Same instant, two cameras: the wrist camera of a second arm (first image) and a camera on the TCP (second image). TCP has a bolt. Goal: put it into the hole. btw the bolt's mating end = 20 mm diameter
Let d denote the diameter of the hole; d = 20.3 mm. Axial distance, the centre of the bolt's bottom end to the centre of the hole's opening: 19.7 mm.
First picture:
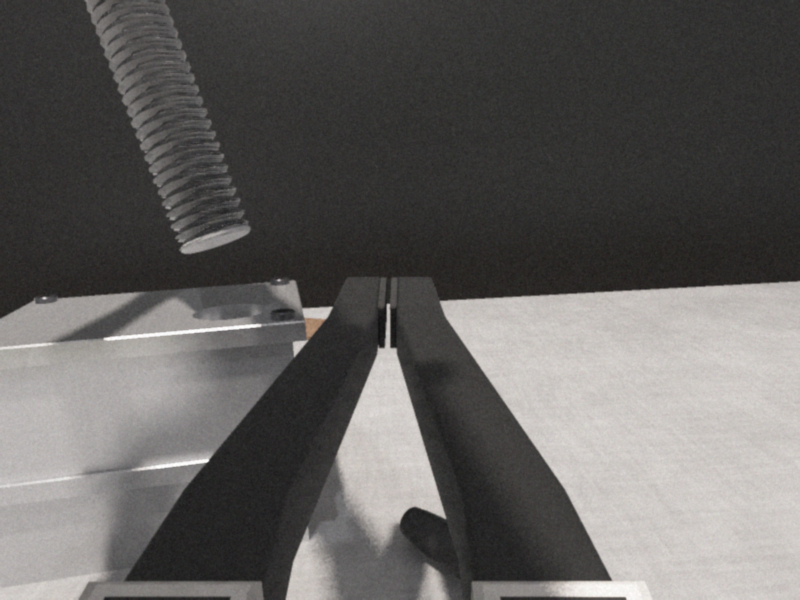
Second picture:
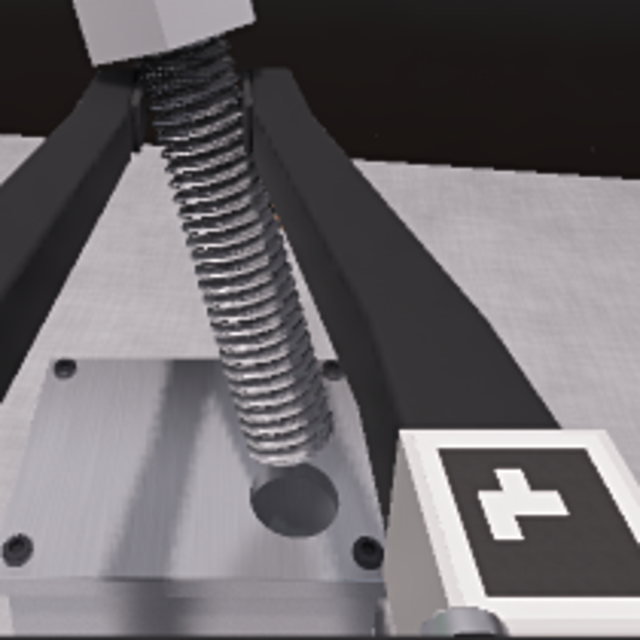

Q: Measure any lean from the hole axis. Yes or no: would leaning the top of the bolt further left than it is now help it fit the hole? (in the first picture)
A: no
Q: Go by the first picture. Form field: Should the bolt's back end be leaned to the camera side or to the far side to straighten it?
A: The back end should be leaned 13° to the camera side.
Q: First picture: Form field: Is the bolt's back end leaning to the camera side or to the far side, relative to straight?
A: The back end leans 13° to the far side.
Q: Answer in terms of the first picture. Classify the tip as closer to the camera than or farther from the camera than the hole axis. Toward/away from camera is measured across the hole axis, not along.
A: Closer
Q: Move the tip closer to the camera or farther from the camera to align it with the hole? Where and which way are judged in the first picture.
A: Farther
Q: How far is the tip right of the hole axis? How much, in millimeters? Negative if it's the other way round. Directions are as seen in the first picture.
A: -2
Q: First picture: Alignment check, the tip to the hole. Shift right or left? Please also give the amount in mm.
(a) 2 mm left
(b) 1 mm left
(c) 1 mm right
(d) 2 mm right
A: d
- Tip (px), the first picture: (217, 242)
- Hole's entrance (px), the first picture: (230, 311)
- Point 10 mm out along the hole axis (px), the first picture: (226, 276)
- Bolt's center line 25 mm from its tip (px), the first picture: (183, 154)
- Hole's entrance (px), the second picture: (294, 497)
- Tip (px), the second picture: (291, 437)
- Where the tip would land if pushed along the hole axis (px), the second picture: (288, 503)
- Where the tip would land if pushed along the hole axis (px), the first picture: (224, 313)
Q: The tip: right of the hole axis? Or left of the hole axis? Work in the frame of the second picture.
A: Left
